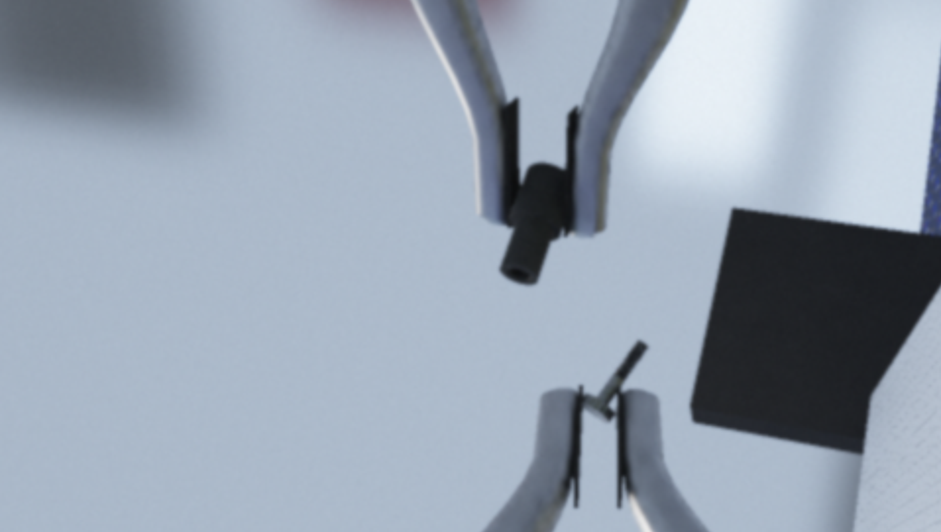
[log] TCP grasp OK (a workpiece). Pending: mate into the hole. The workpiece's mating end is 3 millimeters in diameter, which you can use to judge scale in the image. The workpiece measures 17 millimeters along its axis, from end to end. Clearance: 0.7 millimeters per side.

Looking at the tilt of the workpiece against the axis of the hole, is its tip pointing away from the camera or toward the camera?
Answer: toward

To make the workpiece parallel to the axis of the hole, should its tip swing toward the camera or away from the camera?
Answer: away

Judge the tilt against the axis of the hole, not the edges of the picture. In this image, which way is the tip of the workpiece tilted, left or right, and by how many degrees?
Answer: Right, 19 degrees

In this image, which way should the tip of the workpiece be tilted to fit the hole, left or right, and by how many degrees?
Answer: Left, 19 degrees

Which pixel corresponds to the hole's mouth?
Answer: [518, 275]

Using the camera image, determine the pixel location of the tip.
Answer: [643, 343]

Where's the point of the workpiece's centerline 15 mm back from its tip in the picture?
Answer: [600, 403]

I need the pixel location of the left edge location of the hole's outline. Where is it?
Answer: [508, 271]

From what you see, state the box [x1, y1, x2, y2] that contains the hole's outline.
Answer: [508, 269, 529, 280]

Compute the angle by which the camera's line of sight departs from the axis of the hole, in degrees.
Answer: 64°

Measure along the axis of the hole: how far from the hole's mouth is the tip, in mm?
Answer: 7.1 mm

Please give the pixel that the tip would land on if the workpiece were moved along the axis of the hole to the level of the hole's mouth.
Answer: [651, 313]

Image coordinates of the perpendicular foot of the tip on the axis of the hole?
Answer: [508, 305]

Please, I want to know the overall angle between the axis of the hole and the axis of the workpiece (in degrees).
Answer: 21°
